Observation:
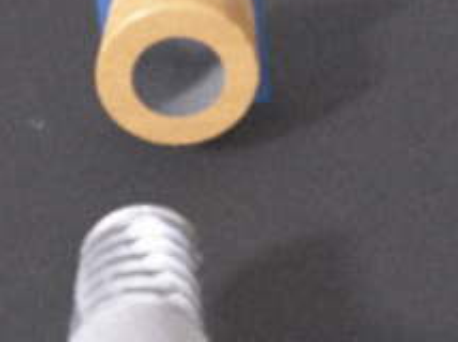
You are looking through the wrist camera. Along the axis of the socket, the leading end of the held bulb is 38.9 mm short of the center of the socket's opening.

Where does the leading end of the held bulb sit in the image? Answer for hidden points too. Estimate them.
(142, 251)

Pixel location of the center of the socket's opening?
(178, 77)

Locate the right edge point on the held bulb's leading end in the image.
(196, 250)

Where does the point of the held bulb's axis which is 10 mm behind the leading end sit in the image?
(139, 311)

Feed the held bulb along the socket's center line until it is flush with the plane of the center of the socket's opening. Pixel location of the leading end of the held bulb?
(159, 86)

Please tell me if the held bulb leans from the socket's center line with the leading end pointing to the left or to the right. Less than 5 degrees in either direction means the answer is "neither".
neither

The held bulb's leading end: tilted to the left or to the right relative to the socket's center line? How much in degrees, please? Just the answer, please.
3 degrees left

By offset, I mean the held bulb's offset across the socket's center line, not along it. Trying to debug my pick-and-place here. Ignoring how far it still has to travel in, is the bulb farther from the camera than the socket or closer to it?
Farther

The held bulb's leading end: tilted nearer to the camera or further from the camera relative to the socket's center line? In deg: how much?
1 degree further

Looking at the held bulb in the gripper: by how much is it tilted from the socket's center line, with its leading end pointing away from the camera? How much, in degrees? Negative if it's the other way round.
1

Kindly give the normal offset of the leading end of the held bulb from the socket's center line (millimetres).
4.0
